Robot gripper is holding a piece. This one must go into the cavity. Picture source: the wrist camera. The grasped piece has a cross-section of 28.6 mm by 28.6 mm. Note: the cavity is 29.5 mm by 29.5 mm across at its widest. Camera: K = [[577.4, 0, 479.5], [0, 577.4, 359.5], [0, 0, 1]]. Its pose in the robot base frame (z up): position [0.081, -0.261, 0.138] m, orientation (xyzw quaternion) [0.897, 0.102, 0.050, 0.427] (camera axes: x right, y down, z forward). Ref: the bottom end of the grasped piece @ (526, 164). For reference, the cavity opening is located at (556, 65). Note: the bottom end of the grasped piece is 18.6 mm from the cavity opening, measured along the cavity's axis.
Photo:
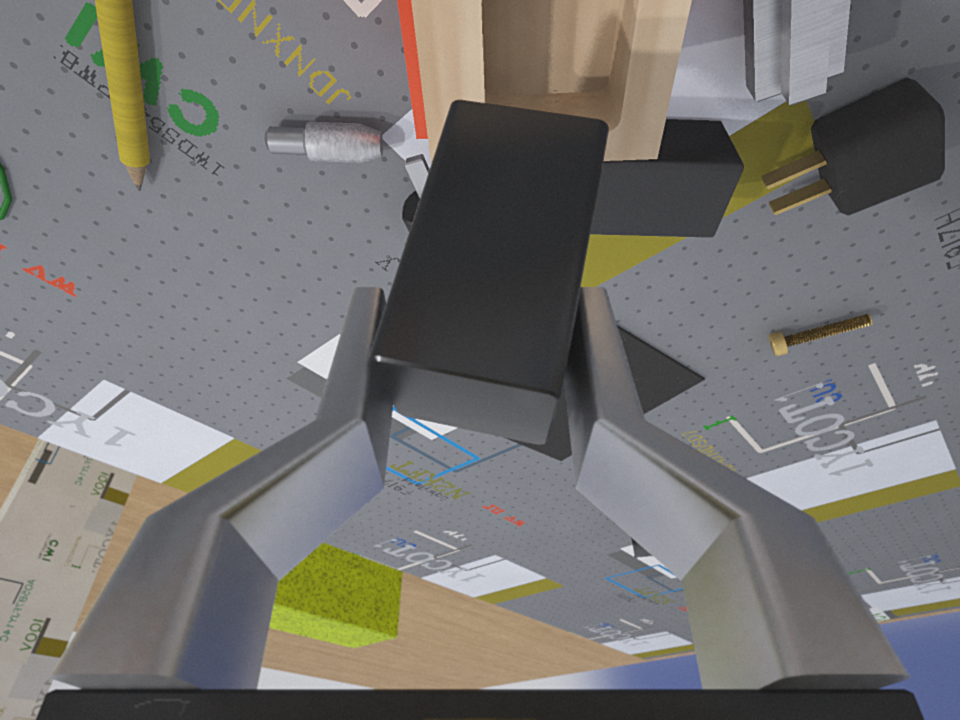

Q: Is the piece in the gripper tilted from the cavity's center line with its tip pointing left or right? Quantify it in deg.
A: Right, 16 degrees

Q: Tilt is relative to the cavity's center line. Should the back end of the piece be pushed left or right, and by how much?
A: Right, 16°

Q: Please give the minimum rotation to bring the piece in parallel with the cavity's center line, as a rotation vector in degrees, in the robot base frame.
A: [-19, 9, 0]

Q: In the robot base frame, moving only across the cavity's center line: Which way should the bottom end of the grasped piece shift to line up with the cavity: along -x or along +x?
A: +x

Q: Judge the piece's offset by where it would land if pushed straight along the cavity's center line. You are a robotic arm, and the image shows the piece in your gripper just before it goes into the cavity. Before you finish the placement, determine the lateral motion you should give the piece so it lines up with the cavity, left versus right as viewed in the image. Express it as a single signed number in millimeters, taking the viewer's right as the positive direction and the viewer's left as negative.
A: +8.6 mm

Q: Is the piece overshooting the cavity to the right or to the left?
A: left

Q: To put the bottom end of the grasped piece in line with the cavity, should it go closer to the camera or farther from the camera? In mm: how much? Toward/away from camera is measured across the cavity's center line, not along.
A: Closer, 9.1 mm

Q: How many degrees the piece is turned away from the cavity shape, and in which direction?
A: 2° clockwise

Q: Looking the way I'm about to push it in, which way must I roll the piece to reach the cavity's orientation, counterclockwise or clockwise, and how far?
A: Counterclockwise, 2°.

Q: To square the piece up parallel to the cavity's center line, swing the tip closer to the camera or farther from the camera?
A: Farther

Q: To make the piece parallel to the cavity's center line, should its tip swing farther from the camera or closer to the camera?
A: Farther

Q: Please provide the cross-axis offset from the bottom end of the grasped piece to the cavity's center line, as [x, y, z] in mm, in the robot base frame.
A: [3.9, 11.9, 0.0]

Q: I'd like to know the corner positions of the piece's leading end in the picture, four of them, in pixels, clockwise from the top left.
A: (452, 98), (608, 120), (586, 218), (462, 198)

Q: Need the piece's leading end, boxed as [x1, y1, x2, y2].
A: [452, 98, 608, 218]

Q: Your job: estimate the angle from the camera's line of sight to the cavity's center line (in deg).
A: 25 degrees

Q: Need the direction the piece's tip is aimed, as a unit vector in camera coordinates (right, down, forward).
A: [0.22, -0.90, 0.37]

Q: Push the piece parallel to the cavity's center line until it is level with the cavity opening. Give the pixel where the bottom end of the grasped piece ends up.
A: (521, 116)

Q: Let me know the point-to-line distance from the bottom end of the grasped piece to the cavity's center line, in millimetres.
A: 12.5 mm

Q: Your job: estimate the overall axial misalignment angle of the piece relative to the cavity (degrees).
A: 21 degrees
